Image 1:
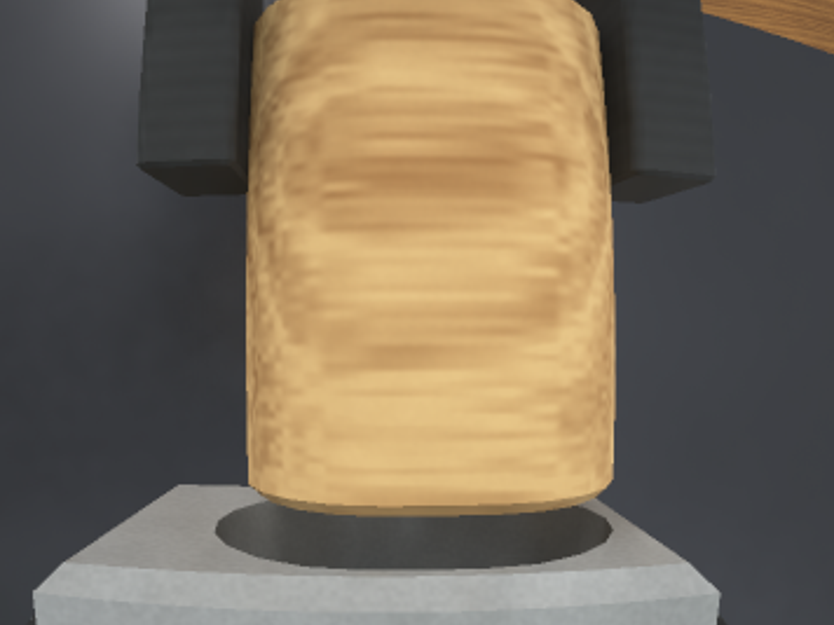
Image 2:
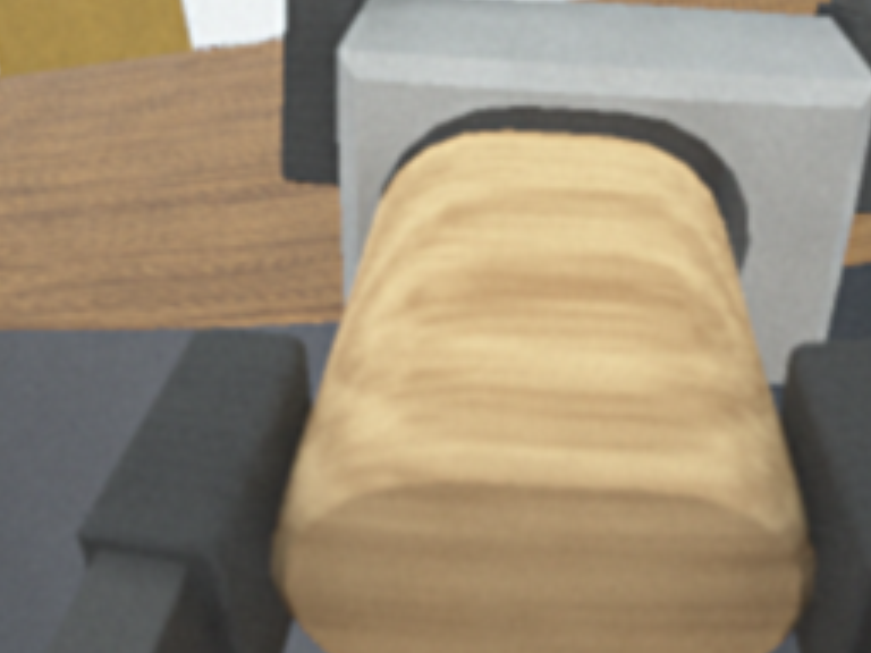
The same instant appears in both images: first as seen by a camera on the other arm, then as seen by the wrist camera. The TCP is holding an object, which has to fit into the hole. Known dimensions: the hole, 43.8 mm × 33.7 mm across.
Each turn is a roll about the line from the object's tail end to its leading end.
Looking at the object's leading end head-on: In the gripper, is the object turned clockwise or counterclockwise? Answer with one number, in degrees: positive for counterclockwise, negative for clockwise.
3
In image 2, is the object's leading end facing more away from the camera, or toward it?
Away
